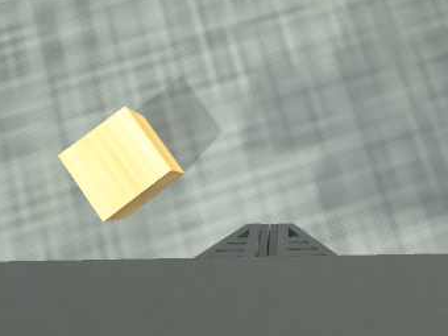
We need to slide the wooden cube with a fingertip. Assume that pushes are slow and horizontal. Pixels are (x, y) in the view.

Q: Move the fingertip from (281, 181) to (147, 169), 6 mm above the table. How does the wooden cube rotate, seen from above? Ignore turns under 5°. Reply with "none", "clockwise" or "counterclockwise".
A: none
